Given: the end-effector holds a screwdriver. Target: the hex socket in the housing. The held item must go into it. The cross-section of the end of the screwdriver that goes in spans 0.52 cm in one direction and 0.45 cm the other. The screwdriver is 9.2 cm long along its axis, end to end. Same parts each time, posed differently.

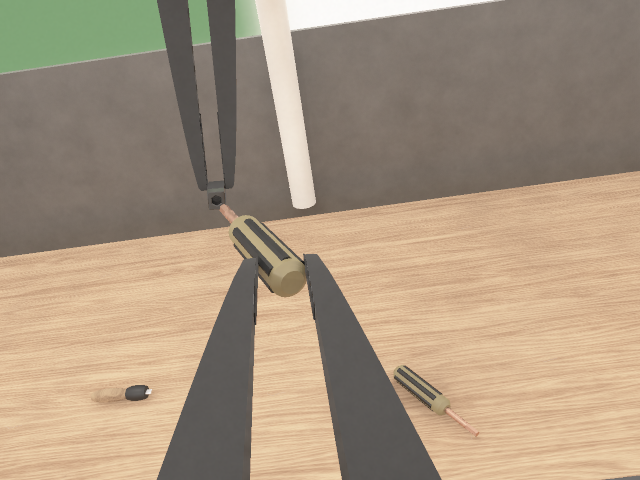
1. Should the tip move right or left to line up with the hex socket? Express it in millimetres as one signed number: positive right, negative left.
-4.1
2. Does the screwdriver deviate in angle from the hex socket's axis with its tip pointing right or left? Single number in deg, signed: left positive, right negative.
17
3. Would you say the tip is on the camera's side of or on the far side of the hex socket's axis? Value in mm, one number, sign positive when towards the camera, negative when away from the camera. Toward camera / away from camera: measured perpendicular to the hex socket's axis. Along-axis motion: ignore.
-0.3
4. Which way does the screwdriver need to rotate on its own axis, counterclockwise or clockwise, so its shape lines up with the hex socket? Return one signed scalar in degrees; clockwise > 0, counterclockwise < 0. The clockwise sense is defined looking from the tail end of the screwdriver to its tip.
-8

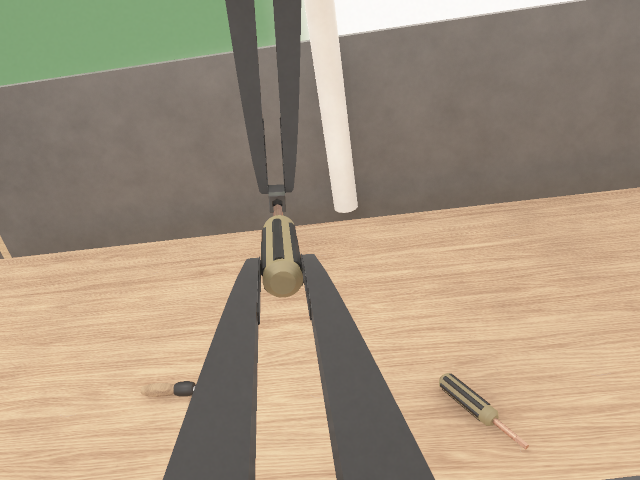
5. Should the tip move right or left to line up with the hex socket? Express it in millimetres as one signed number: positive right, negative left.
0.0
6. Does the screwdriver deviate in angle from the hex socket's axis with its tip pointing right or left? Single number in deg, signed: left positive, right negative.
0
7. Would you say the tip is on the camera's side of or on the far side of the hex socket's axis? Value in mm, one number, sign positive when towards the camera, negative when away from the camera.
0.0
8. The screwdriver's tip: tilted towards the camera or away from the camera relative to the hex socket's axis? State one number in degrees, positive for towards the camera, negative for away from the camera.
0
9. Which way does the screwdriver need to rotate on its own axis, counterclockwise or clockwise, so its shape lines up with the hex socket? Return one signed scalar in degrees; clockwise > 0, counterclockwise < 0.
0

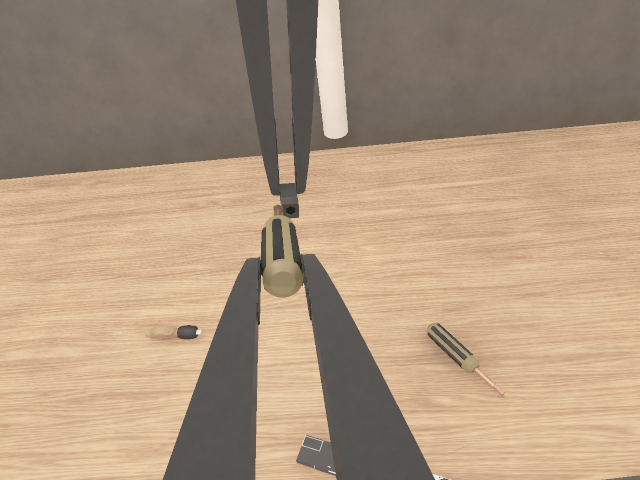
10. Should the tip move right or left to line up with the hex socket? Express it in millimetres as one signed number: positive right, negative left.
7.0
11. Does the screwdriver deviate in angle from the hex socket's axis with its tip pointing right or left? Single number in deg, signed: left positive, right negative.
-1
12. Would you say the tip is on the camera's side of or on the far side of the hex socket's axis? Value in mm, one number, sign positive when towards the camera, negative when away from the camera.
5.7
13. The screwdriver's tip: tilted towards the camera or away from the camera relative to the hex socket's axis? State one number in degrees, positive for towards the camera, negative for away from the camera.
-14

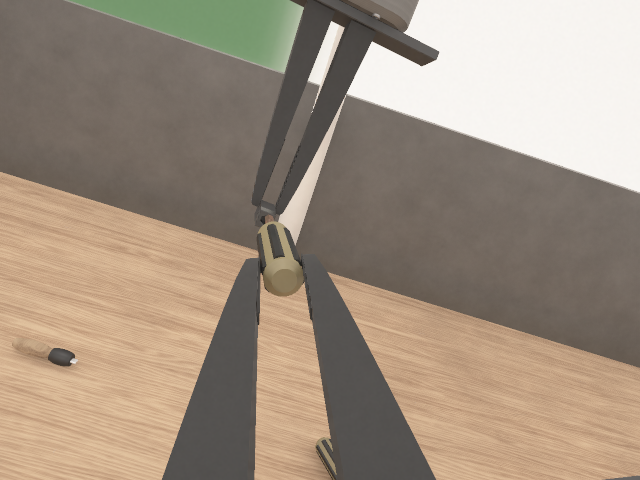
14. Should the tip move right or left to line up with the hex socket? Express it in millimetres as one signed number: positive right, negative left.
-2.1
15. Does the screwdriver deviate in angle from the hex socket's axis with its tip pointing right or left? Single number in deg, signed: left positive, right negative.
2
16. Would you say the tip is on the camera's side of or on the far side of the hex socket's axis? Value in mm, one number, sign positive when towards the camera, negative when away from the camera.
4.1
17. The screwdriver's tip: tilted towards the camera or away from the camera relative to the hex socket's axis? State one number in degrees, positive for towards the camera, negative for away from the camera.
-2

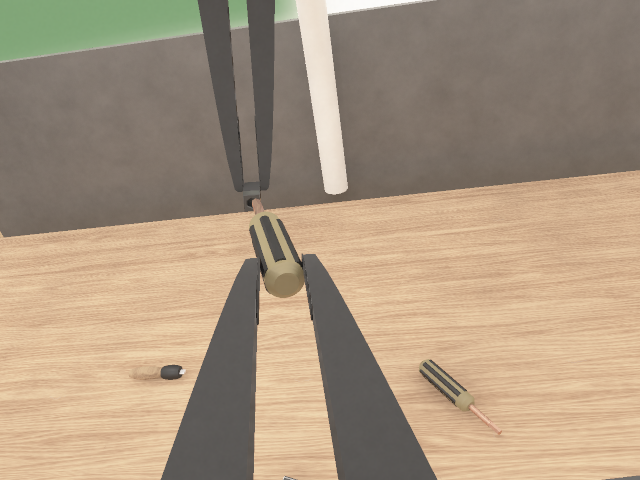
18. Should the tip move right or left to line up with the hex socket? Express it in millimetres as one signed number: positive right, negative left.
-2.2
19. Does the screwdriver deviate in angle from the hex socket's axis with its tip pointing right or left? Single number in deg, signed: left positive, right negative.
8
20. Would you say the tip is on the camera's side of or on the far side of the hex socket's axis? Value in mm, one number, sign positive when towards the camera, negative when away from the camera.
5.1
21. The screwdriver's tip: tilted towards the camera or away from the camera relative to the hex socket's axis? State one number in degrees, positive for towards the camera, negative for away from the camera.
-1

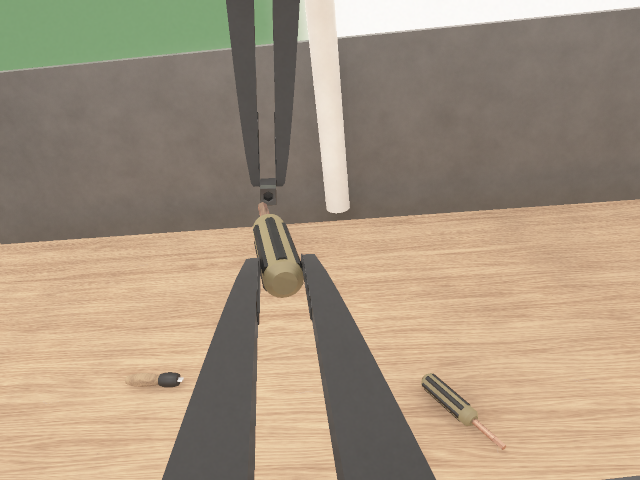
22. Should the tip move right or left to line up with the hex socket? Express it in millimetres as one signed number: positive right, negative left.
3.3
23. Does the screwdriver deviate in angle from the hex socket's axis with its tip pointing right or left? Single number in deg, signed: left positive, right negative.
6
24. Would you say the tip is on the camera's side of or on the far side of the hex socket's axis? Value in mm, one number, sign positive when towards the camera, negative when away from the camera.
-0.9
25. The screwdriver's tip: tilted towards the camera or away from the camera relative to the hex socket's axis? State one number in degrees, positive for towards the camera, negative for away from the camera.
1

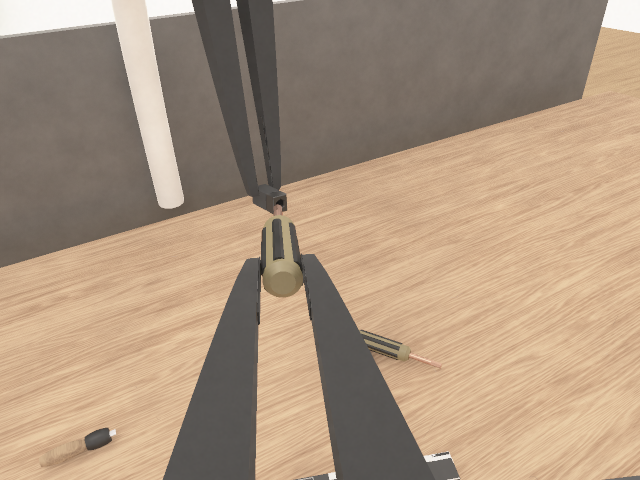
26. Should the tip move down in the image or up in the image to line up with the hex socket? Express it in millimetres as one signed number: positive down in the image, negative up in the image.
-2.8
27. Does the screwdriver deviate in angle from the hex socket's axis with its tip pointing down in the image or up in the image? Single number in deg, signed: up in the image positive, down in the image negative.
15
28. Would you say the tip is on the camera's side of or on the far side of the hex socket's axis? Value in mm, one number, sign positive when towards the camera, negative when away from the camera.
3.5
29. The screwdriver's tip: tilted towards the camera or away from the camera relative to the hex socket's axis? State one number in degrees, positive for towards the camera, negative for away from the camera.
-28

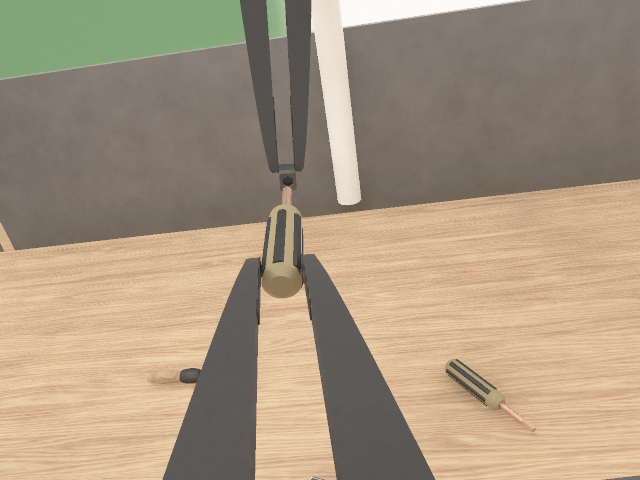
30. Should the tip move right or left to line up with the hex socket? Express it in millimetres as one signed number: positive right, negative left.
1.1
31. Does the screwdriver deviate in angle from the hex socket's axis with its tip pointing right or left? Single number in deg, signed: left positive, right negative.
-5
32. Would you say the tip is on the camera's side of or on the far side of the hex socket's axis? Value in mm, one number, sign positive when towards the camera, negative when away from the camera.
-1.0
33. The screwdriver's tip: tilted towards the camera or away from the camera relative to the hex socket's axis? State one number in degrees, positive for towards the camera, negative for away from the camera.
7
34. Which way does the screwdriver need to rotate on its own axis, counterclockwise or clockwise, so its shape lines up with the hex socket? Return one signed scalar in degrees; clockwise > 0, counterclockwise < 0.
0
